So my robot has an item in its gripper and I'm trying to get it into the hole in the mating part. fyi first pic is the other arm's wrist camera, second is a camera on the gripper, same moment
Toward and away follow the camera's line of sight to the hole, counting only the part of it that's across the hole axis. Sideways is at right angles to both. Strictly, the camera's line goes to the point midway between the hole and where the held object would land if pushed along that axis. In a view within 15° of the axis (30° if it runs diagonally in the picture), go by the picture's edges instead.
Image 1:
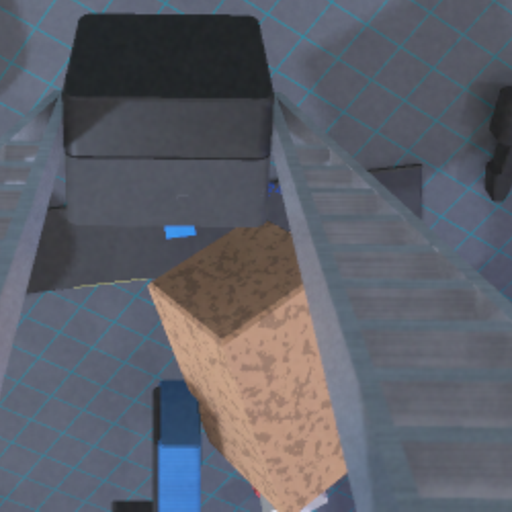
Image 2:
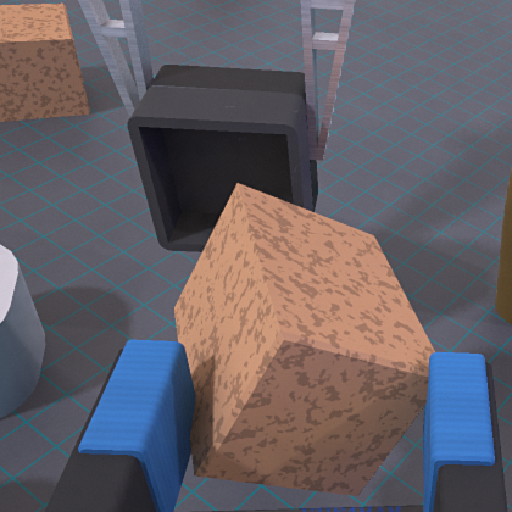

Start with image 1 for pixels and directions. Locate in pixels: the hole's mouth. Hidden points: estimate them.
(167, 170)
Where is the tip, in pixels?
(240, 271)
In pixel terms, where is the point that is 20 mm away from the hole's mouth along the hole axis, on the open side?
(166, 248)
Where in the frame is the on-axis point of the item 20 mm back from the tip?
(266, 343)
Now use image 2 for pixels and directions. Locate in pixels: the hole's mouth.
(223, 192)
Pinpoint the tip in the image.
(275, 269)
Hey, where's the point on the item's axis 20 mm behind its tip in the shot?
(292, 324)
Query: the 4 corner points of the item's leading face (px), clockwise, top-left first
(239, 185), (368, 235), (305, 337), (179, 303)
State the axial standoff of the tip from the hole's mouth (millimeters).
26.9
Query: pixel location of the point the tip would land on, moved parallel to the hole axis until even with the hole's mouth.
(292, 199)
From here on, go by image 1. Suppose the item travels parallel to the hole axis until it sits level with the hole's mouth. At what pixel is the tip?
(246, 168)
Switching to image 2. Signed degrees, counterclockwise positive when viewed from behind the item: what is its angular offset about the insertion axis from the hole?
-31
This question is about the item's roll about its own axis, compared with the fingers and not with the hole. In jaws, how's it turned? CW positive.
+30°
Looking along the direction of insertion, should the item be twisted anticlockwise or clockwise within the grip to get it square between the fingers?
anticlockwise
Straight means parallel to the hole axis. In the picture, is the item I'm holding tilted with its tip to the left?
Yes
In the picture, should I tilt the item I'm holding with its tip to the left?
No
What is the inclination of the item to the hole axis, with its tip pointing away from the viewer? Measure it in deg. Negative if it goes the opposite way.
11
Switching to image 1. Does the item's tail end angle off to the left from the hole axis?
No
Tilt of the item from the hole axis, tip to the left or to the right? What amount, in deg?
19° left
